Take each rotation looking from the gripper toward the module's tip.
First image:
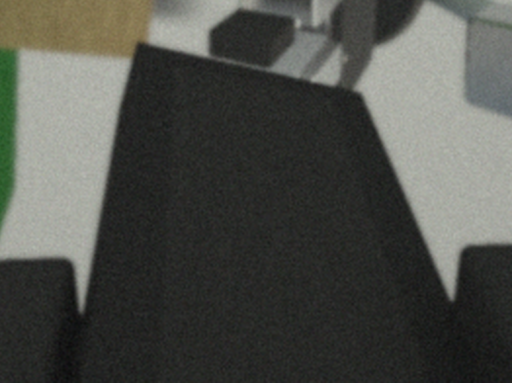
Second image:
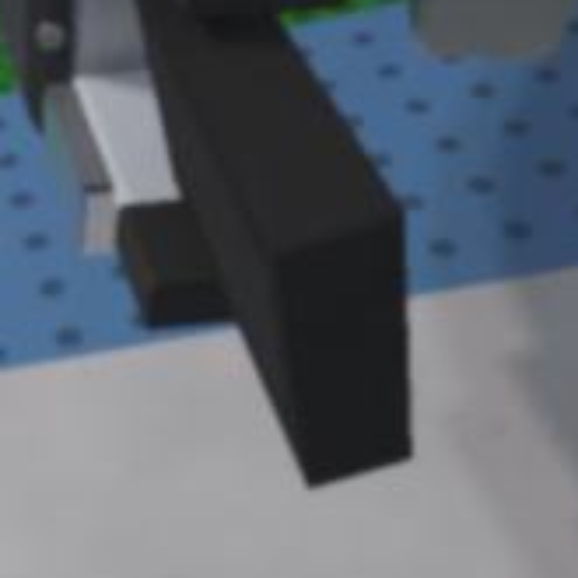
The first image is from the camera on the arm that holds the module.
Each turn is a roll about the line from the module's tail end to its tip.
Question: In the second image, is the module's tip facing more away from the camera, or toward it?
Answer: toward
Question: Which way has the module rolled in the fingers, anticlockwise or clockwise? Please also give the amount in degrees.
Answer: 16.7° clockwise
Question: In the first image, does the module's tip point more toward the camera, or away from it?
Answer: away
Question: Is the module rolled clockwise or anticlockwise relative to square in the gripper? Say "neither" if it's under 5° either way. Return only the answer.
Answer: clockwise
